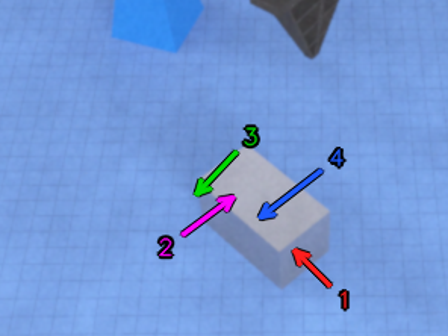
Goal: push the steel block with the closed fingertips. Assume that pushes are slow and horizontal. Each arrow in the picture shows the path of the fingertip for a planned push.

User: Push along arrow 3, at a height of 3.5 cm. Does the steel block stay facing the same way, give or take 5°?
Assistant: No
